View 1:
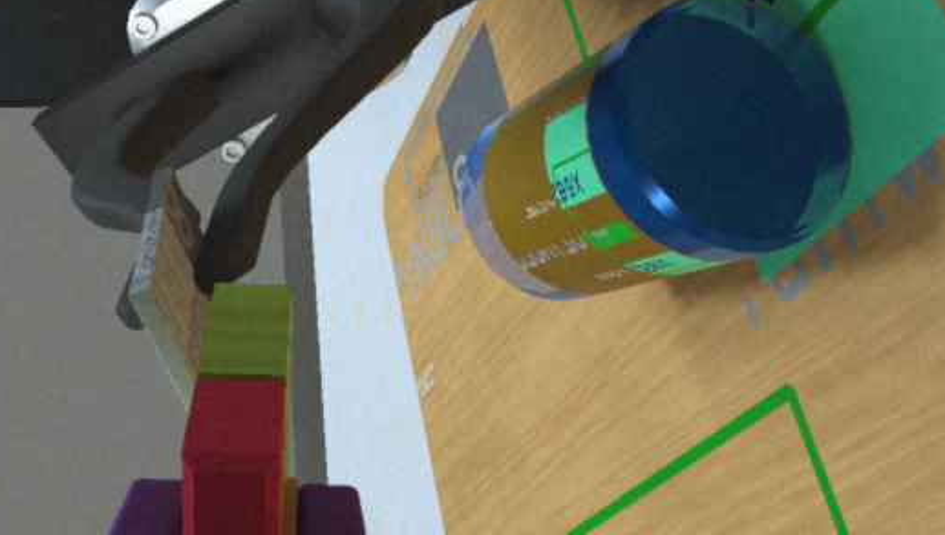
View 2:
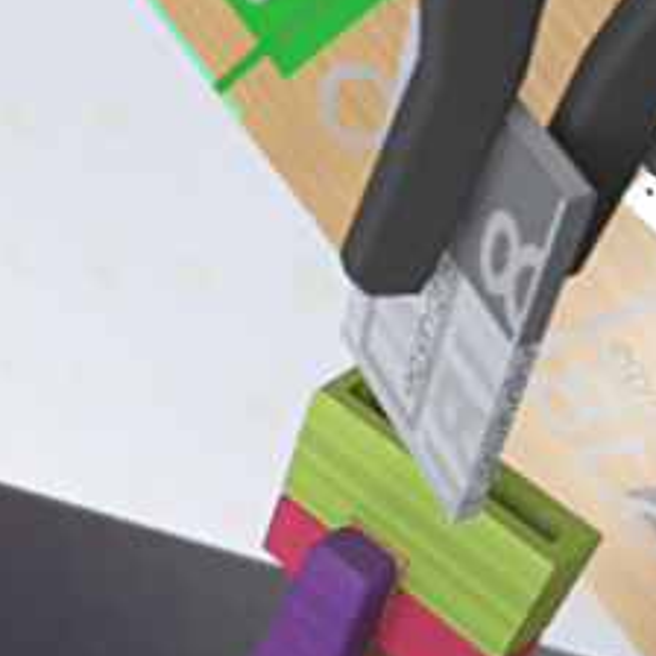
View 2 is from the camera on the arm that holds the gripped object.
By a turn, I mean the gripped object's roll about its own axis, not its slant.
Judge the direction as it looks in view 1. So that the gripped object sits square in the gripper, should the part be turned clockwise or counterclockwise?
Counterclockwise
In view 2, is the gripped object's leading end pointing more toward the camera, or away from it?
Away
